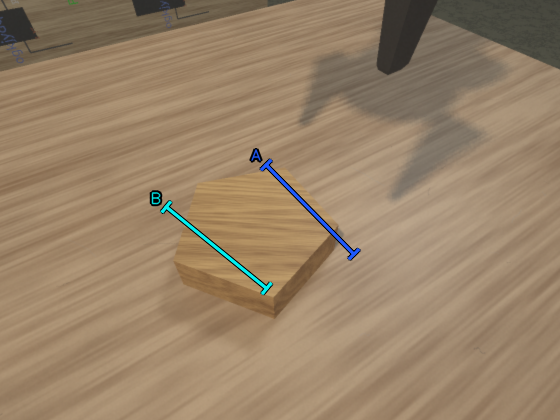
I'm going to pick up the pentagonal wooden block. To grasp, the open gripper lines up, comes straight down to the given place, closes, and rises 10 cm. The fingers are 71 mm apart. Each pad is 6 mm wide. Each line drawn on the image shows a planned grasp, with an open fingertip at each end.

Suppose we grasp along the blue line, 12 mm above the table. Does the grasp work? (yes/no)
yes
